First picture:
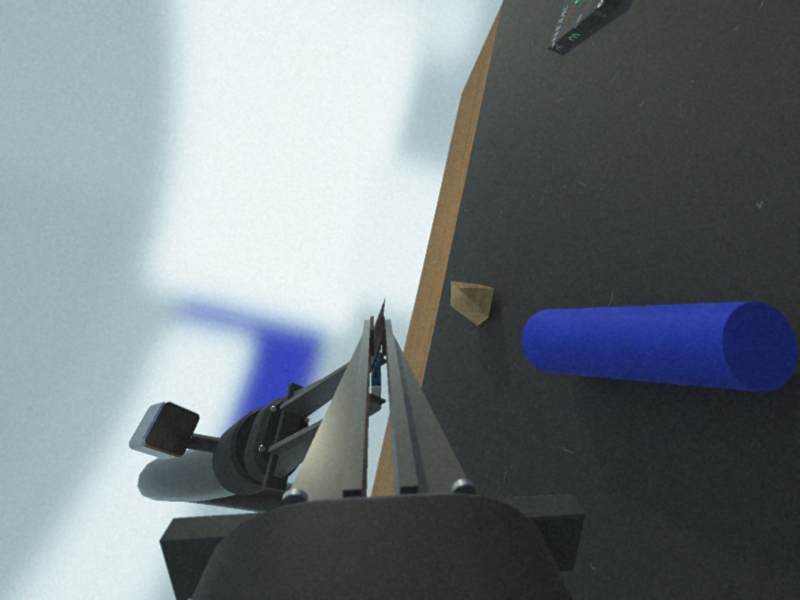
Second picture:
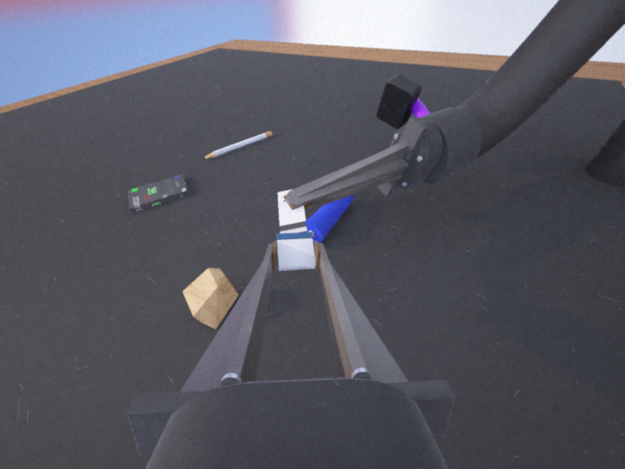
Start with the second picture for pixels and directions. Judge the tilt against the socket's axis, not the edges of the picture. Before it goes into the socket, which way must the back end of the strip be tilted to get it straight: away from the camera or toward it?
The back end must be tilted 3.2° toward the camera.
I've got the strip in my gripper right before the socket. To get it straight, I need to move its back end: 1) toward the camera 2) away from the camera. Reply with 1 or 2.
1
